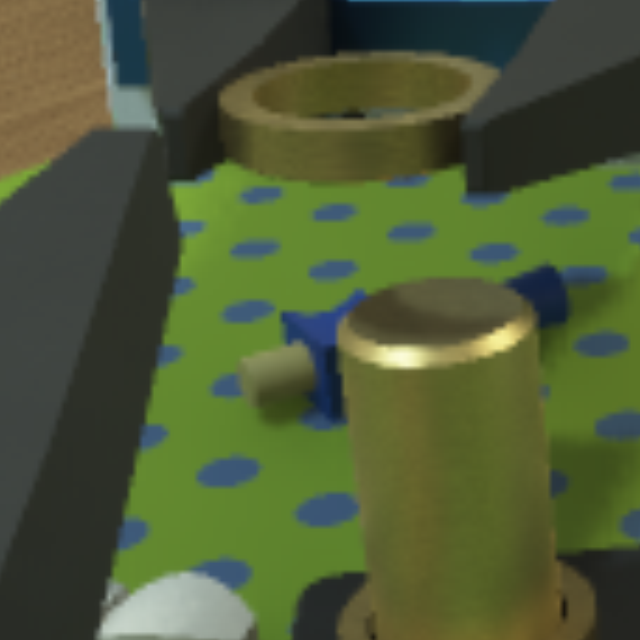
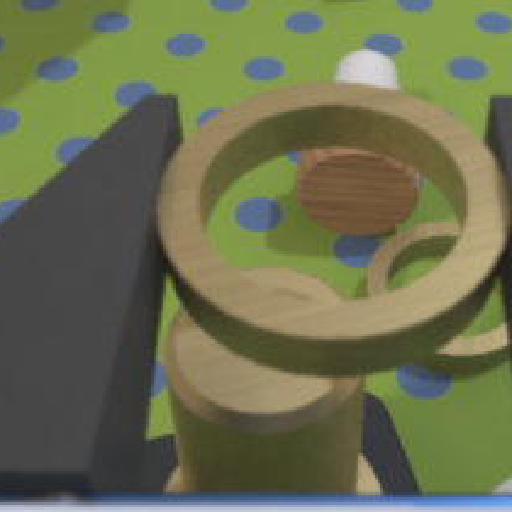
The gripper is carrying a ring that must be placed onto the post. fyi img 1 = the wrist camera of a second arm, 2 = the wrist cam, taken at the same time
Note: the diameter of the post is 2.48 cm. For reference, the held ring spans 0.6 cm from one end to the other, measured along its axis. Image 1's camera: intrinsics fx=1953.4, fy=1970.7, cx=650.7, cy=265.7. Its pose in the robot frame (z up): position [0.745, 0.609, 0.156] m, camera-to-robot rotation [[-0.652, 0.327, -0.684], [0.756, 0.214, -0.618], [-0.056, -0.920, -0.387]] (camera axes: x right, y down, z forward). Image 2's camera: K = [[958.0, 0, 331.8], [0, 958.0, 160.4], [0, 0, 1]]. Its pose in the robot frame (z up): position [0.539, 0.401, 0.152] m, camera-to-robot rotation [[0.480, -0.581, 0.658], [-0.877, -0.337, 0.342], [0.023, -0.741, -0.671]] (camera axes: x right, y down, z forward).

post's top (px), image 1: (435, 311)
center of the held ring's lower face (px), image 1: (367, 139)
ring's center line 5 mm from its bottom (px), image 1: (363, 99)
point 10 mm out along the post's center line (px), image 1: (426, 235)
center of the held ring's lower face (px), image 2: (333, 236)
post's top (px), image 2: (265, 335)
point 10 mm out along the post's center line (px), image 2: (263, 280)
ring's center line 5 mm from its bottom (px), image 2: (333, 203)
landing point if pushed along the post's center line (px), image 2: (329, 359)
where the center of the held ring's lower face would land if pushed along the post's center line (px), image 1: (385, 298)
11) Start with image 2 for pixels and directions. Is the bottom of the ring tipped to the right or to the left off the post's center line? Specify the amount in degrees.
1° right
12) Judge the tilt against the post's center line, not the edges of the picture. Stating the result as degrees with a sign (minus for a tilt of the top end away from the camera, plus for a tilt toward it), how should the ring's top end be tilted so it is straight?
-2°
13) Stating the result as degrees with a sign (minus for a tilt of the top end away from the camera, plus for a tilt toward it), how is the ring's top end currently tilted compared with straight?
+2°
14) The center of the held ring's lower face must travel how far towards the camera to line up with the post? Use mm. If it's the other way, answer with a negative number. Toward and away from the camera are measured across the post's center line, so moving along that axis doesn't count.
-4
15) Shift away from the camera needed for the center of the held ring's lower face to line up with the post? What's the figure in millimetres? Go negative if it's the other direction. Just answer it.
+4
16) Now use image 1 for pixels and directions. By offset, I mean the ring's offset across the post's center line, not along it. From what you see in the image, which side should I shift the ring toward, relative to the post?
The right
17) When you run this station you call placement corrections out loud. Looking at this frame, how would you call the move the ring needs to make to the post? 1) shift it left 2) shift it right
2
